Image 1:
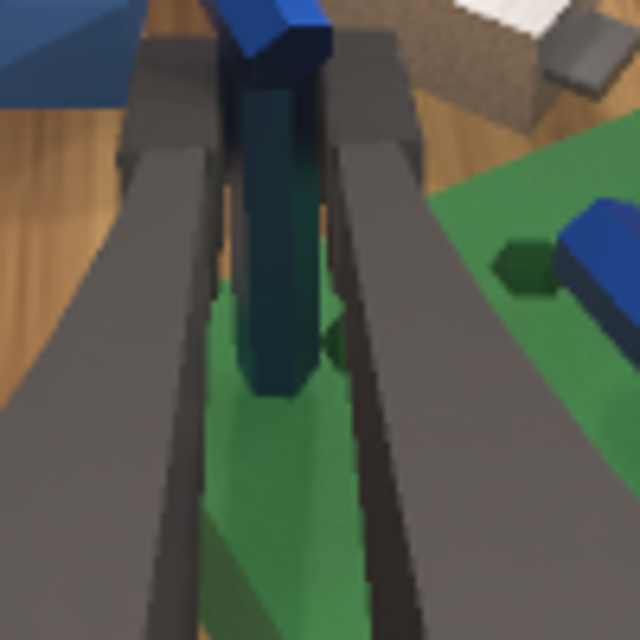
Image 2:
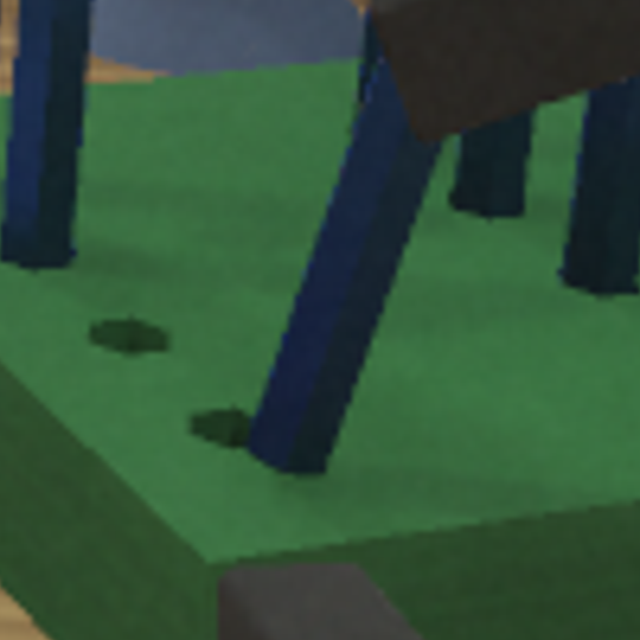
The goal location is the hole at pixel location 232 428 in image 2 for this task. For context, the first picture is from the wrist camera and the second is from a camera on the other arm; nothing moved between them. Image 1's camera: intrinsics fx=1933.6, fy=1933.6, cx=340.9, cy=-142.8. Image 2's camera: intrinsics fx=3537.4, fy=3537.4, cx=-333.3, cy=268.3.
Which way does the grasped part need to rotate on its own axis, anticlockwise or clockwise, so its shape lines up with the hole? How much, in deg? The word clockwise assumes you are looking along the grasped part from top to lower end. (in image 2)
3 degrees anticlockwise
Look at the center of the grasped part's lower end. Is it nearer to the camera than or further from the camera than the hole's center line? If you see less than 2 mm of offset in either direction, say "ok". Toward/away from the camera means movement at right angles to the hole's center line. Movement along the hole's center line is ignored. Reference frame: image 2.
nearer
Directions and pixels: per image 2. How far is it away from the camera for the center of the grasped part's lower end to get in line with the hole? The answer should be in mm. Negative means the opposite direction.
6.8
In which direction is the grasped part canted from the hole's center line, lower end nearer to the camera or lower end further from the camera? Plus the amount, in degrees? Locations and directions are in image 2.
0 degrees
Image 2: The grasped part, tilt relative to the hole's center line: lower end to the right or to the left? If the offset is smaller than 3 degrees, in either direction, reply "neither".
left
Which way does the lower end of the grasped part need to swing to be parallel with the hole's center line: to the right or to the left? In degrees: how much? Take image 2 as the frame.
12 degrees right
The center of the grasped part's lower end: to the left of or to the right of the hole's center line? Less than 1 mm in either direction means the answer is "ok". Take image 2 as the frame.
right
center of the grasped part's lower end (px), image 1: x=277, y=367
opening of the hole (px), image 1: x=361, y=342
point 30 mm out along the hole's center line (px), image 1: x=371, y=73
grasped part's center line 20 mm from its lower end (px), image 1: x=273, y=235
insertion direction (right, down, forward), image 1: [-0.02, 0.81, 0.58]
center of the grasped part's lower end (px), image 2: x=284, y=457
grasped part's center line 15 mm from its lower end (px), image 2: x=350, y=272
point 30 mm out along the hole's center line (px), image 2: x=274, y=42
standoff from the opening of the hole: 1.4 mm
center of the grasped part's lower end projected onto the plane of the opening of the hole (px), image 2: x=282, y=474
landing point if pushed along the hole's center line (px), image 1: x=277, y=378
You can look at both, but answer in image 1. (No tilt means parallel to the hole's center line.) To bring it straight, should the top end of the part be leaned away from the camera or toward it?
Lean it 12 degrees away from the camera.
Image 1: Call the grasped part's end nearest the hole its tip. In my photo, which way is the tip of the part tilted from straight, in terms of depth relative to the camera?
Away from the camera
